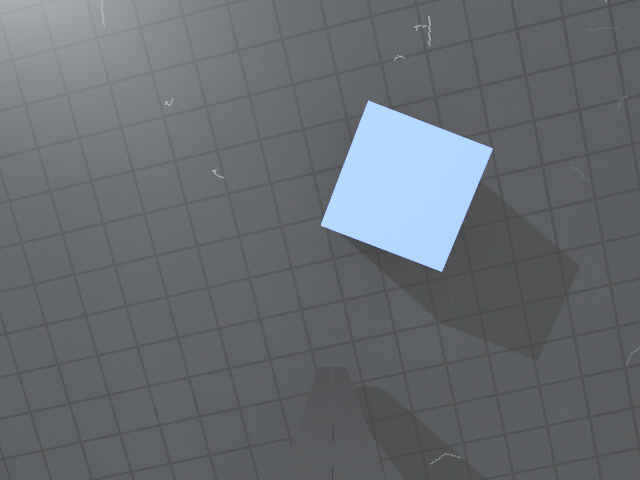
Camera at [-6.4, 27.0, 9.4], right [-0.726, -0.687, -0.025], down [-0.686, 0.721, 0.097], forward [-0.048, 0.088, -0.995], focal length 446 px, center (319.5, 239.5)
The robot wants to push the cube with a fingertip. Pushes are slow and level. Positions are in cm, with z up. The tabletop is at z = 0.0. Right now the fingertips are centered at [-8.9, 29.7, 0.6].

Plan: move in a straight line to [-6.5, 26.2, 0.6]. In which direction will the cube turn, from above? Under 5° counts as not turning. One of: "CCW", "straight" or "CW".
CW
